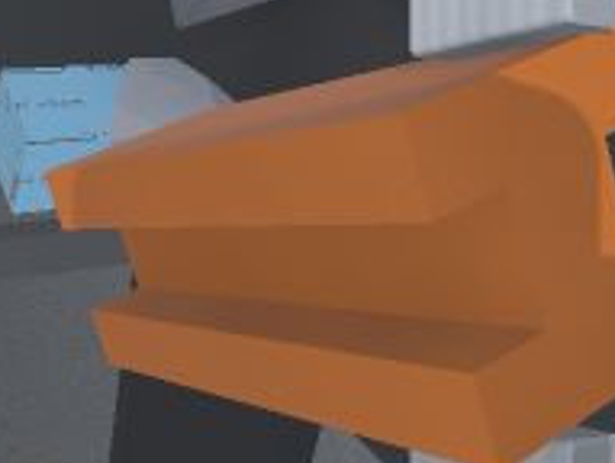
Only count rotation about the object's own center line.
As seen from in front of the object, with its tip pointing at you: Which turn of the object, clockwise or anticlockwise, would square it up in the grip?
anticlockwise

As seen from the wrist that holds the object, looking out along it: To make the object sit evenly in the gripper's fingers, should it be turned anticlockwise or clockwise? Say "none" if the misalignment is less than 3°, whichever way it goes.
clockwise
